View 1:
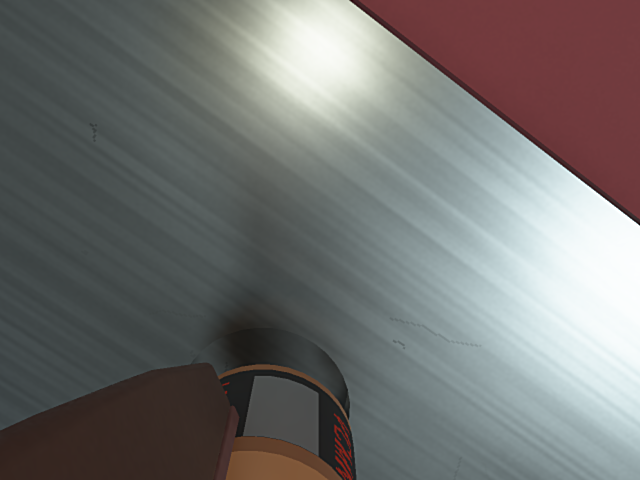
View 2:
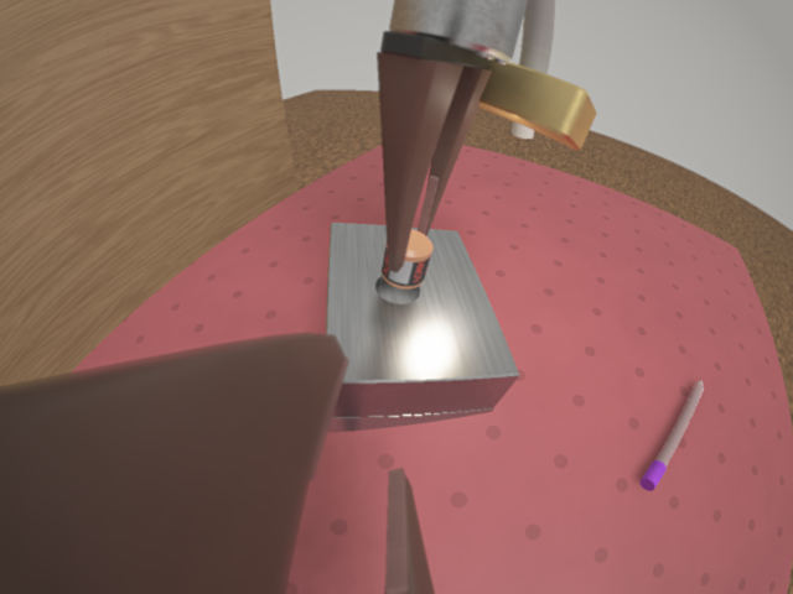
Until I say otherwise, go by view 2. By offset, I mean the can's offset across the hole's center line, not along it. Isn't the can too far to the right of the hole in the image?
Yes
